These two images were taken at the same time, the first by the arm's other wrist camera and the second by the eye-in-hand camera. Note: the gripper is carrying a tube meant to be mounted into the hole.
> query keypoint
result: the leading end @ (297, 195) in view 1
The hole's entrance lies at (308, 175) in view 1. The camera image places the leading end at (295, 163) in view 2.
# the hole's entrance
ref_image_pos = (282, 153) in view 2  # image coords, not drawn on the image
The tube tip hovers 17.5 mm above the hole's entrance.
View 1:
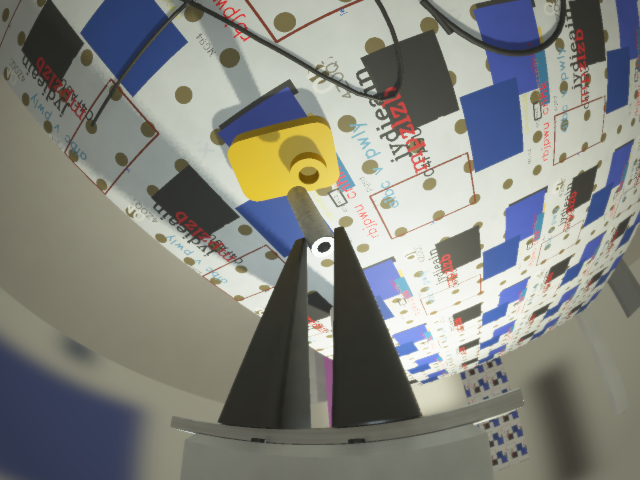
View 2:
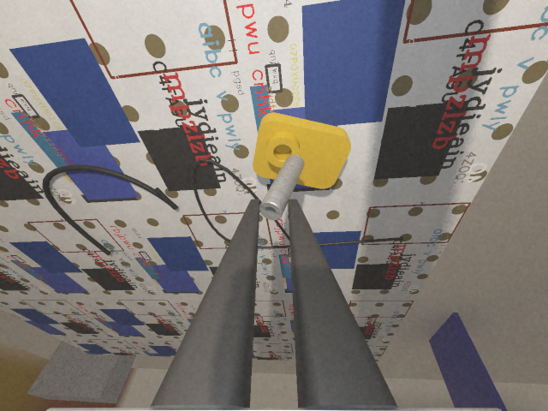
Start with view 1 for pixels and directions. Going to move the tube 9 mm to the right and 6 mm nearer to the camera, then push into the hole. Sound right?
No. Swing the tube's tail end 14.3° to the left and 5.2° further from the camera, pivoting on its leading end. Then make that move, and guide it straight in.

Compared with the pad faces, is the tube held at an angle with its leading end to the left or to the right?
left
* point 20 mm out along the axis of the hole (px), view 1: (309, 190)
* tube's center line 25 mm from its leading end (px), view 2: (286, 180)
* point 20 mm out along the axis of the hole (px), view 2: (281, 166)
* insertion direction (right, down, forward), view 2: [0.06, -0.67, 0.74]
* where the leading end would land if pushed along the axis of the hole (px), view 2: (294, 151)
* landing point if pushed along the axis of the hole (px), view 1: (297, 182)

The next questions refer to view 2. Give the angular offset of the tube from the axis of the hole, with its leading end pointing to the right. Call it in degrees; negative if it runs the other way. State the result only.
+15.1

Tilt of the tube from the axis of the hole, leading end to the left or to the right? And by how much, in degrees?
right, 15.1°
